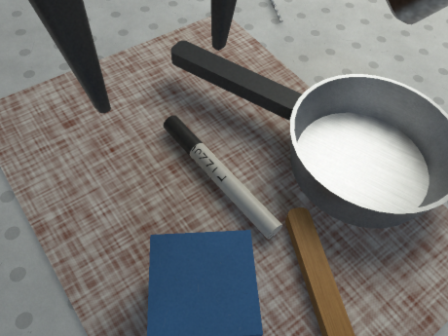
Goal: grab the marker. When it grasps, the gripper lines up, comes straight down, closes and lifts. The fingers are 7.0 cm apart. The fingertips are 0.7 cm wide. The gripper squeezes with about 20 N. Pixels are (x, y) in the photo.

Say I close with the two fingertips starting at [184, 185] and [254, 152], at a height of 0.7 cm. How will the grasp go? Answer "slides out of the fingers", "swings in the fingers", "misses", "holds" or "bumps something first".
holds
